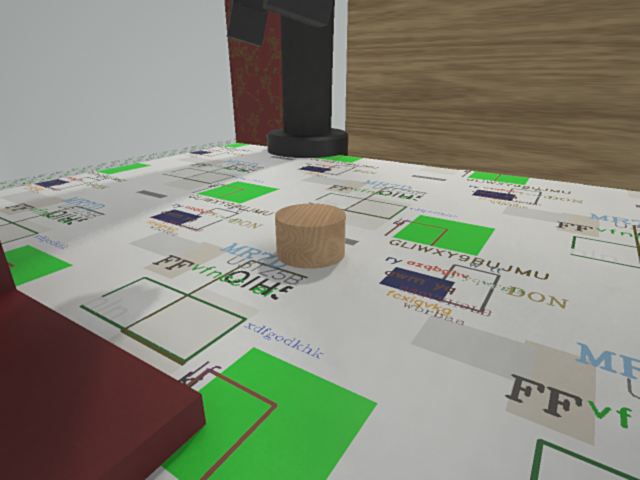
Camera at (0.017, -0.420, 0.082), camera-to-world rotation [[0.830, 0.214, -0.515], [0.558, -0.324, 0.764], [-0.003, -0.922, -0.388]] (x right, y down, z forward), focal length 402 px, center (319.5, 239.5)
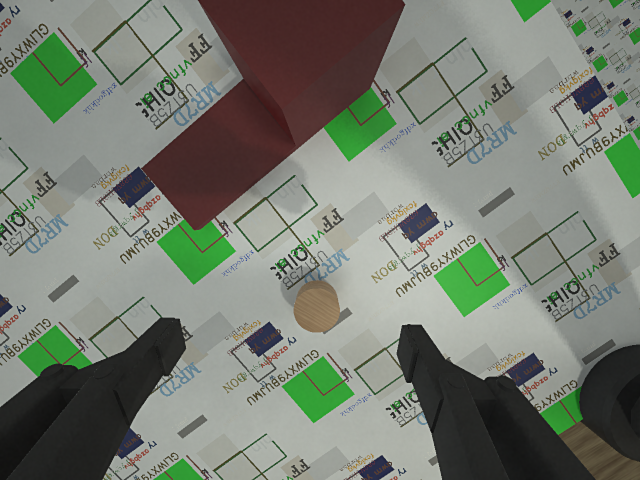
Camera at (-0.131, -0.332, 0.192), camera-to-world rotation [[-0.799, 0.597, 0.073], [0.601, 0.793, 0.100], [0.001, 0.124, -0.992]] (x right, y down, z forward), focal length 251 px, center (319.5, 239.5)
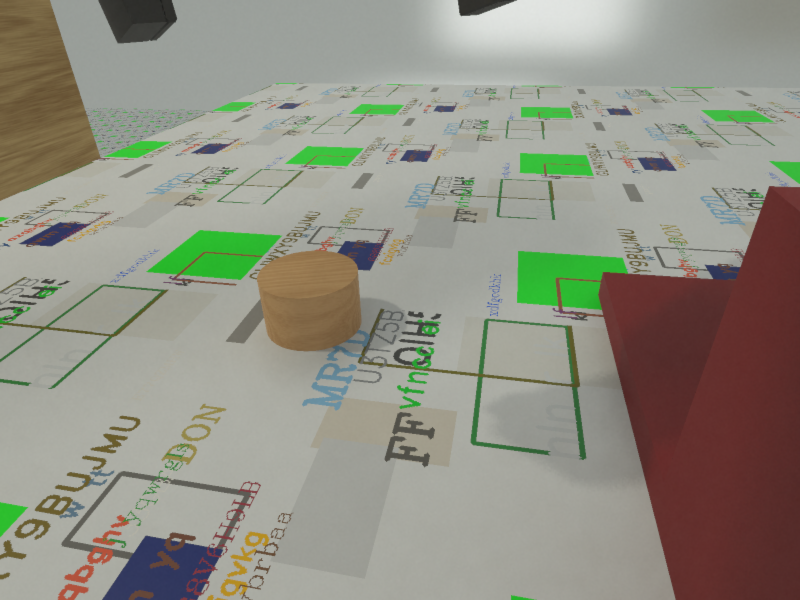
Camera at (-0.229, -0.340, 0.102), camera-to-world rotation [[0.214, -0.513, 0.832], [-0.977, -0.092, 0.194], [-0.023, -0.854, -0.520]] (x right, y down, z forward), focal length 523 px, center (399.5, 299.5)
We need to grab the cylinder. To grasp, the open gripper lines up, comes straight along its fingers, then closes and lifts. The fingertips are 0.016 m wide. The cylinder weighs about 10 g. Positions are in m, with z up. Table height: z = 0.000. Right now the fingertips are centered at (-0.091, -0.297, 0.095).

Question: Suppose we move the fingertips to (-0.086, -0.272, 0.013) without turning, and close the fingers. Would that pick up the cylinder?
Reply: Yes.
